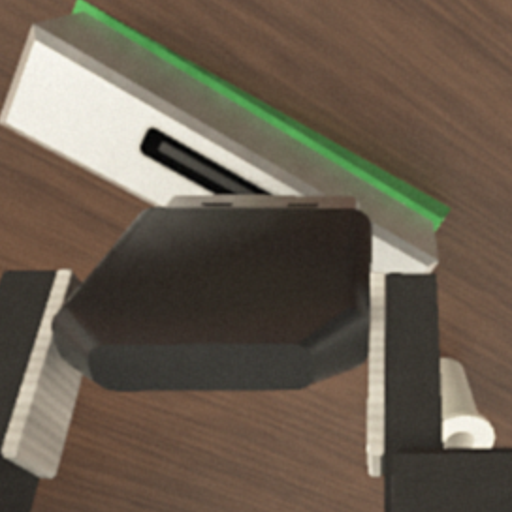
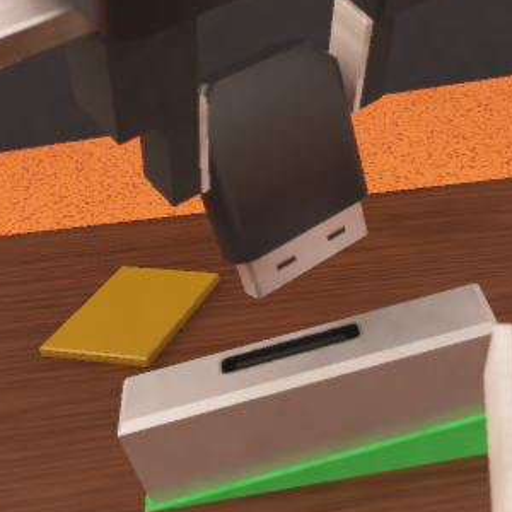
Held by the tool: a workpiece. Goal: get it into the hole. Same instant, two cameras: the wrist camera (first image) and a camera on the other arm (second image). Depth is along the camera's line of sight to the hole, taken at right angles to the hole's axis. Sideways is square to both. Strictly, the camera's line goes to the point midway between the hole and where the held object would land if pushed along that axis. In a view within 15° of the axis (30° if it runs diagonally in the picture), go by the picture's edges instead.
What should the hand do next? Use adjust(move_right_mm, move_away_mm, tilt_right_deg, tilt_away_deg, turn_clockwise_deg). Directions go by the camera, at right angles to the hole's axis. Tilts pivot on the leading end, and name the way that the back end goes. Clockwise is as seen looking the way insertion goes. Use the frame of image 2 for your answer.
adjust(-10.4, -6.3, -1, 0, 32)
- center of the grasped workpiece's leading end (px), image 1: [265, 211]
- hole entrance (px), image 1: [221, 181]
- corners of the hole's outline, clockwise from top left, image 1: [149, 123], [302, 210], [287, 235], [136, 151]
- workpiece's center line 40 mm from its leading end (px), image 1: [218, 328]
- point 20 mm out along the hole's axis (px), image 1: [196, 218]
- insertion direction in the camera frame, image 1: [-0.03, -0.49, 0.87]
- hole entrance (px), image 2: [290, 348]
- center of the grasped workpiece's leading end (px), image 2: [308, 261]
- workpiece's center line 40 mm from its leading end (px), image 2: [262, 101]
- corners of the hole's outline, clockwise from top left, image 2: [221, 359], [356, 322], [360, 337], [221, 375]
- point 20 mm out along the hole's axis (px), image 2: [266, 279]
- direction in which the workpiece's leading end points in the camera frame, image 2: [0.18, 0.79, 0.58]
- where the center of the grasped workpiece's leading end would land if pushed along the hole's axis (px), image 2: [326, 322]
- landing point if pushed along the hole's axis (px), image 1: [280, 179]
